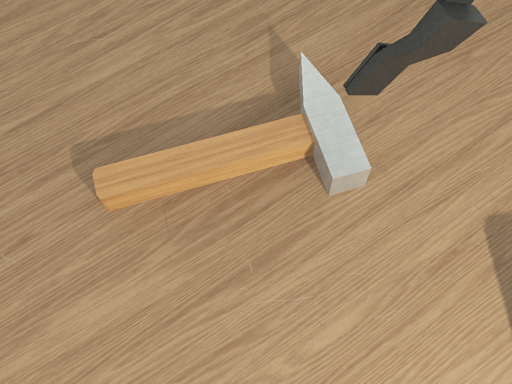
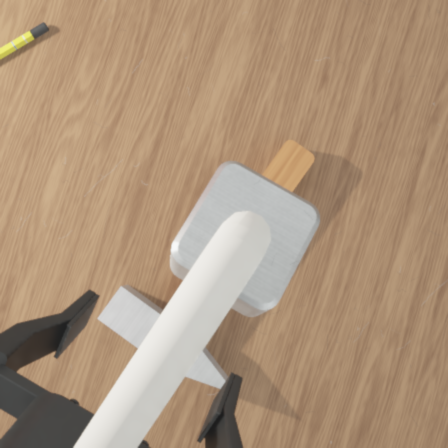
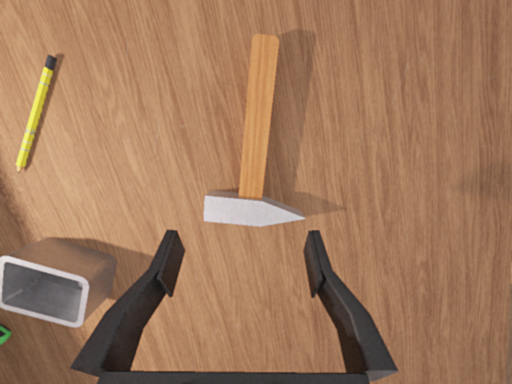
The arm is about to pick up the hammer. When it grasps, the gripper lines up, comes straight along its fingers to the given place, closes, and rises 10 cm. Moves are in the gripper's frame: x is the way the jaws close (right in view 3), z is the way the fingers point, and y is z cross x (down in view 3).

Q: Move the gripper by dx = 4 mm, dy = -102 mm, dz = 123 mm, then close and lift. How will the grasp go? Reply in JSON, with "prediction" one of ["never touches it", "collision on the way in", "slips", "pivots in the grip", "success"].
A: {"prediction": "never touches it"}

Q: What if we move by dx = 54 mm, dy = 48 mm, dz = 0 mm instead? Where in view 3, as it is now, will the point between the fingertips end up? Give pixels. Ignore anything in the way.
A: (311, 275)

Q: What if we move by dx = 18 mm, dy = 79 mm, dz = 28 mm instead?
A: (266, 262)
